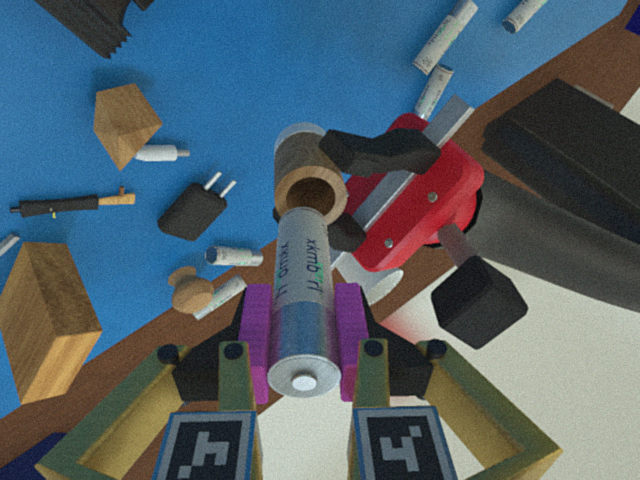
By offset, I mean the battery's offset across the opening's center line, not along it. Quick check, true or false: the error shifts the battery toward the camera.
False
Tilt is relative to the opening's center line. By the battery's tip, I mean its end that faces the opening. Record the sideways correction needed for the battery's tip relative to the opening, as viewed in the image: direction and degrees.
Left, 3°
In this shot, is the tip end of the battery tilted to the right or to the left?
It's tilted to the right.
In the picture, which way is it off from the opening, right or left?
left
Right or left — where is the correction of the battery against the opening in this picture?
Right
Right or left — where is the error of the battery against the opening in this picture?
Left
